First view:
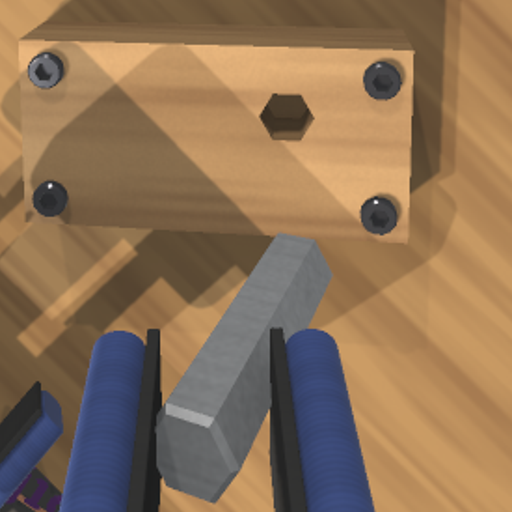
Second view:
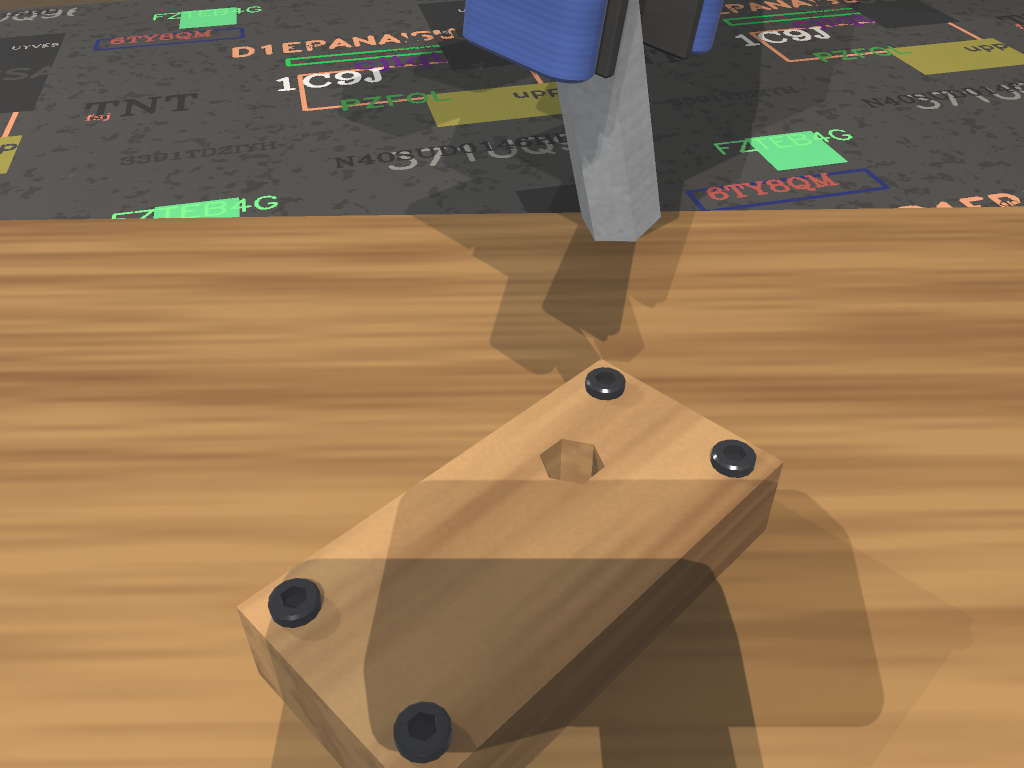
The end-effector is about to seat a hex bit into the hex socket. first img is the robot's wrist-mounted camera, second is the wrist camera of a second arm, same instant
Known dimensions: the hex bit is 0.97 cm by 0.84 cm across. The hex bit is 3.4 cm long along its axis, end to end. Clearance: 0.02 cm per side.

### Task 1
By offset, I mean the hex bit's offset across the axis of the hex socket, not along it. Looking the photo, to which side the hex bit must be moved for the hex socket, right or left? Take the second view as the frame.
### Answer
Left
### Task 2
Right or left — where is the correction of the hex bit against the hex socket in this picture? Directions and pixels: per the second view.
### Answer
Left
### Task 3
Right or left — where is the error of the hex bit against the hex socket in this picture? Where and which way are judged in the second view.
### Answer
Right
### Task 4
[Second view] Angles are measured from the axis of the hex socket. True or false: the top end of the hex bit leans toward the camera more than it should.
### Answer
True
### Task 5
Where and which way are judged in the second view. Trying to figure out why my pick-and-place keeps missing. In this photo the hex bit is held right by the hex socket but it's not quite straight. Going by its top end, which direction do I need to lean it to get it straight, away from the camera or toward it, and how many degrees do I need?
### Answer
Away from the camera, 13°
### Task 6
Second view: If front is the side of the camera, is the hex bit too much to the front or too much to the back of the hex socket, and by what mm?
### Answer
Too much to the front, 0.7 mm.
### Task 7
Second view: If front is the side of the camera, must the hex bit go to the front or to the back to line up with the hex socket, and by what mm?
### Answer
To the back, 0.7 mm.
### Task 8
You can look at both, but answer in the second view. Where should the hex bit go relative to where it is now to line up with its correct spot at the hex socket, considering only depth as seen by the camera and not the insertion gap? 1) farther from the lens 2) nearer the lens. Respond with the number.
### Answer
1
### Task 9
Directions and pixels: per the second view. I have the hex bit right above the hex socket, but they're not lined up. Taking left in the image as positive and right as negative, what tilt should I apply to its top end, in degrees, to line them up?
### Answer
-10°
